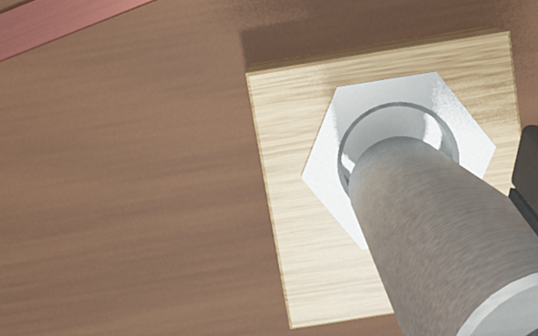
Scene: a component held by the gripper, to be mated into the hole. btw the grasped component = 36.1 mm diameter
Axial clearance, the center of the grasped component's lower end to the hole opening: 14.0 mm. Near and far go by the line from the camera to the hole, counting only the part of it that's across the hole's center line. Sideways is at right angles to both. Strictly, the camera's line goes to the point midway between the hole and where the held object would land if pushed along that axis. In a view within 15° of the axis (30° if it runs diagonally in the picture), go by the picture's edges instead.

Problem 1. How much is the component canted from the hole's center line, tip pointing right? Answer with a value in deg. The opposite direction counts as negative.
-3
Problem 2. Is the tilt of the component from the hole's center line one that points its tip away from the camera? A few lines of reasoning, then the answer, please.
If it were straight, the component would be seen about 20° from end-on
It's seen about 15° from end-on
Its back end leans 20 - 15 = 5° towards the camera, so its tip points away from the camera
So: yes
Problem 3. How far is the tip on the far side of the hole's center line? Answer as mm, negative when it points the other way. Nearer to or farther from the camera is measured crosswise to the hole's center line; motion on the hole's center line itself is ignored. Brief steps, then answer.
Tip at (401, 188), hole at (398, 162)
Gap along the axis ≈ 14.0 mm
Pushed straight in, it lands at (395, 176)
Its miss has a component of 11.3 px away from the camera
Scale that way ≈ 2.68 px/mm
Offset = 11.3 / 2.68 = 4.2 mm
So: 4.2
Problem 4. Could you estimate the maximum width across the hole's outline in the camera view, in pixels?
112 px
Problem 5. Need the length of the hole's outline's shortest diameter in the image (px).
107 px
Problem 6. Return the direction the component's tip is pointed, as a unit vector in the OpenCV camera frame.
[-0.02, -0.05, 1.00]
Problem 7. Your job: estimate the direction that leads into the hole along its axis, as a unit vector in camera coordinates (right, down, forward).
[-0.01, -0.15, 0.99]
